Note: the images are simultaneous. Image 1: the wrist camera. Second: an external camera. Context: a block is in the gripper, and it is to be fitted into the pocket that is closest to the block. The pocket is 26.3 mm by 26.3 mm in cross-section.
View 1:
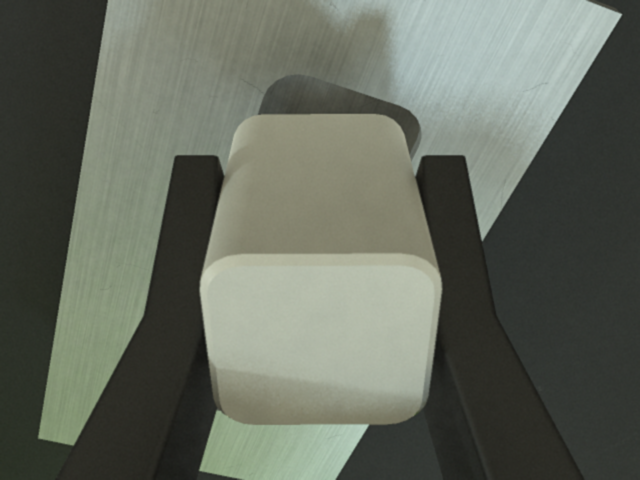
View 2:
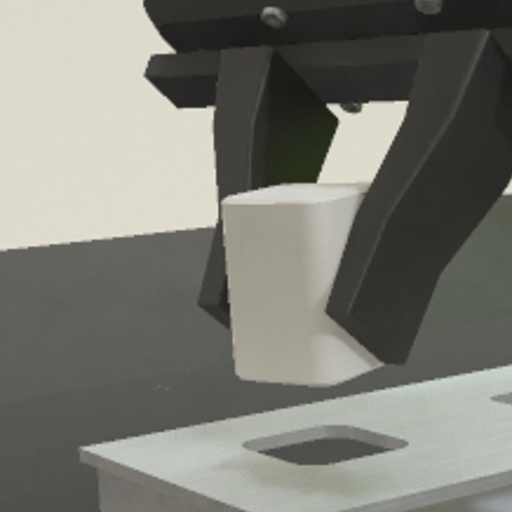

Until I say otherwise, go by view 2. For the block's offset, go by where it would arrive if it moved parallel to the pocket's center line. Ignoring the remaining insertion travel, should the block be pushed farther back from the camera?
Yes.
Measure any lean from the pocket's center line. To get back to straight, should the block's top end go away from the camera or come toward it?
Away
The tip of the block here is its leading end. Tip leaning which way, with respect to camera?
Away from the camera.
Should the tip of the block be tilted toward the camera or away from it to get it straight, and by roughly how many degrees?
Toward the camera, 2°
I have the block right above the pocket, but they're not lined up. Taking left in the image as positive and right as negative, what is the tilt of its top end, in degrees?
2°
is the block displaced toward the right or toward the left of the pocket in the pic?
toward the left
